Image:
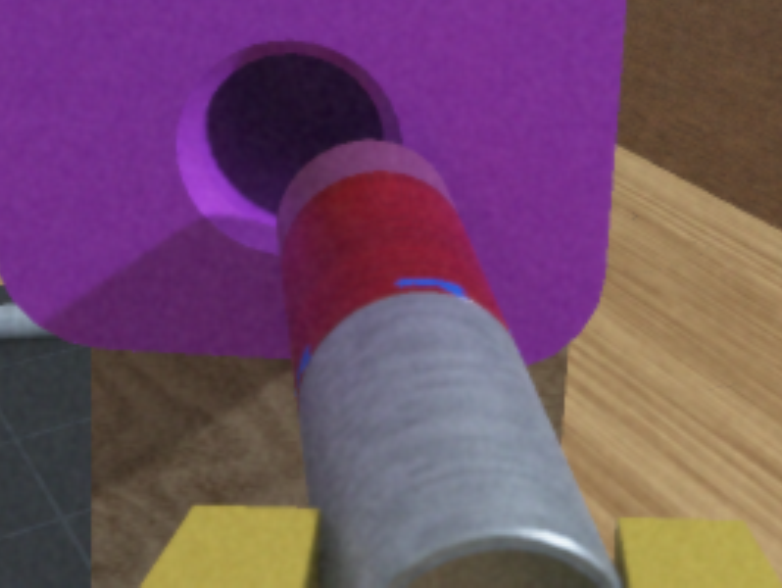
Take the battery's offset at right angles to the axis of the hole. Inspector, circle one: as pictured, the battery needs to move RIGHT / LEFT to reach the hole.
Left

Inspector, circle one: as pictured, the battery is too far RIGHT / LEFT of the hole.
Right

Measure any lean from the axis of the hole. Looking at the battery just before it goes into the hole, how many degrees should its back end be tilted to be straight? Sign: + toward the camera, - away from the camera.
-3°

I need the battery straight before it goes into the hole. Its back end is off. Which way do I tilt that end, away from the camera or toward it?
Away from the camera.

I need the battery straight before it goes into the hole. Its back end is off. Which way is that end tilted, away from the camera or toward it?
Toward the camera.

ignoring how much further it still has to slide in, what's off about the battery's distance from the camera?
it's too far

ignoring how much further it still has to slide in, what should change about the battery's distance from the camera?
make it closer

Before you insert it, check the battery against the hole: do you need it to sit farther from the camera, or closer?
Closer

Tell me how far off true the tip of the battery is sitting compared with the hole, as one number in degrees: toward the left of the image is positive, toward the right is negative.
11°
